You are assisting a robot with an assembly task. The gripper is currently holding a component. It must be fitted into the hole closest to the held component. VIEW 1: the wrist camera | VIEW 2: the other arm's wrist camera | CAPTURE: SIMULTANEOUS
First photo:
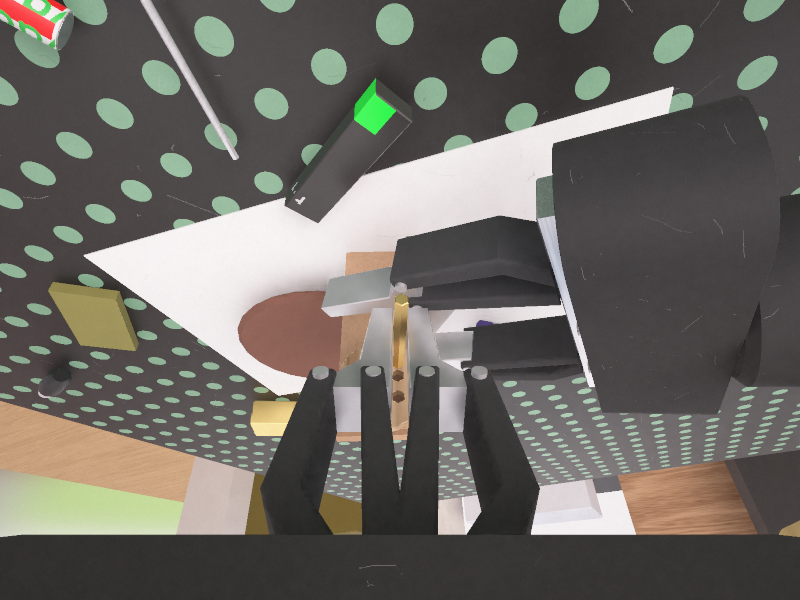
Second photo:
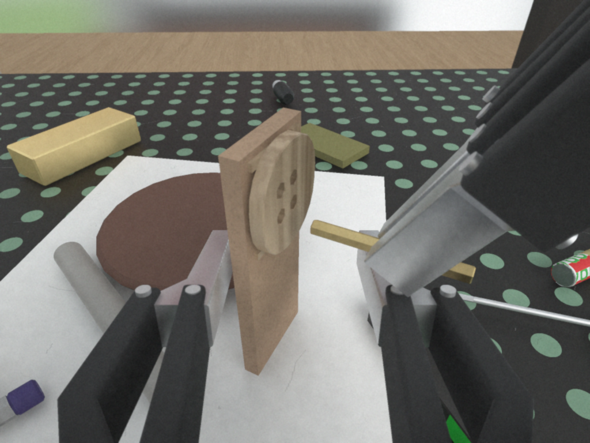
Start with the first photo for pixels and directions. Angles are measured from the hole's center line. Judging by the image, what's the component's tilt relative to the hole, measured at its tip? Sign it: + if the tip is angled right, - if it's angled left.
-2°
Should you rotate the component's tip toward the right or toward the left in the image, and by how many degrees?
Toward the right, 2°
